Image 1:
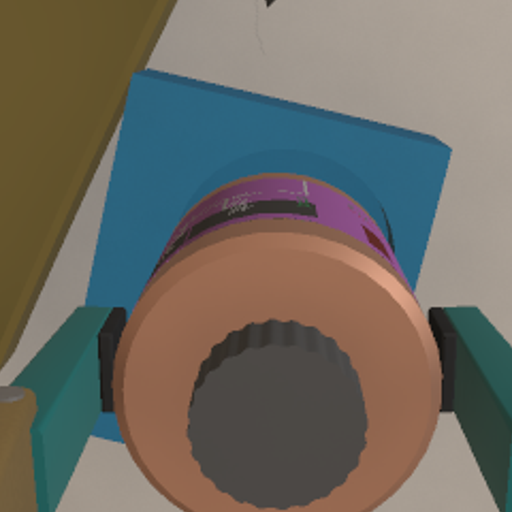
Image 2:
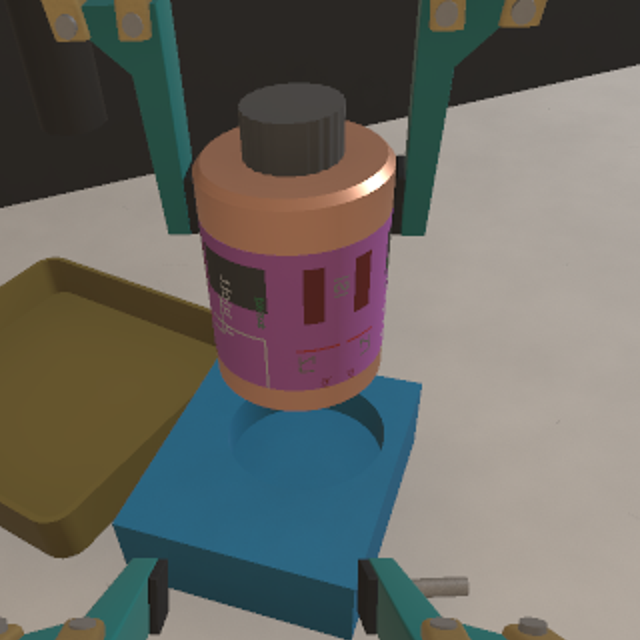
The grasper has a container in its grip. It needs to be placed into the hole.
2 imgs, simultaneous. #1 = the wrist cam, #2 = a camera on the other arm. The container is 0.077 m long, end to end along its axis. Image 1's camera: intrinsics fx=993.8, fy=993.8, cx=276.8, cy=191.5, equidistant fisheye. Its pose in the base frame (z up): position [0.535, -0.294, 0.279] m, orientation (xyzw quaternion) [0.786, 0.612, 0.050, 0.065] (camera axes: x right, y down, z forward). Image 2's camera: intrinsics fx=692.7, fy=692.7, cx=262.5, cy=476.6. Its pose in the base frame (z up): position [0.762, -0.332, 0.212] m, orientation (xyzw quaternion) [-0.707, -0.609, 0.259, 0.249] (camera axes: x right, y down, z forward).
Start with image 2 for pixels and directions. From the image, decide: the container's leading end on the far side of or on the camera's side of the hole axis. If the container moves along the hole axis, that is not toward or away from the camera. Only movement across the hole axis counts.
far side
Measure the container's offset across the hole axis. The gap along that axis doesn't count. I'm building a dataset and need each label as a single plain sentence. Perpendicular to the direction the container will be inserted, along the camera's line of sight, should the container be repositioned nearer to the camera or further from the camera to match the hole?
It should be repositioned nearer to the camera.
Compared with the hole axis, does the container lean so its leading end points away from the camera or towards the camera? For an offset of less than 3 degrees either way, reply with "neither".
neither
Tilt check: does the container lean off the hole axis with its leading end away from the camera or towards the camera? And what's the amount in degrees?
0 degrees
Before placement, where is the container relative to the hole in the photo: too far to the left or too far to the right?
It's too far to the left.
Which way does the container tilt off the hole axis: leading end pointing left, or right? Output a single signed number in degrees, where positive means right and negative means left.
0
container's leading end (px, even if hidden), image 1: (277, 289)
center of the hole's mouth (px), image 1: (283, 259)
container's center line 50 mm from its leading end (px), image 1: (277, 366)
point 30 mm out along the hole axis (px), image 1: (284, 291)
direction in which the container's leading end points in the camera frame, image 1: [0.00, -0.16, 0.99]
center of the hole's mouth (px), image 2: (305, 430)
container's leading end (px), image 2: (299, 361)
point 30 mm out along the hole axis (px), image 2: (303, 363)
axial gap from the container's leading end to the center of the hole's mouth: 30.2 mm
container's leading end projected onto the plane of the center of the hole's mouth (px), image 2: (301, 429)
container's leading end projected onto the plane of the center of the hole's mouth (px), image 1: (277, 257)
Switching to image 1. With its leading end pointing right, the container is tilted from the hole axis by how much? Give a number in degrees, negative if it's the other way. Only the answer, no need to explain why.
0
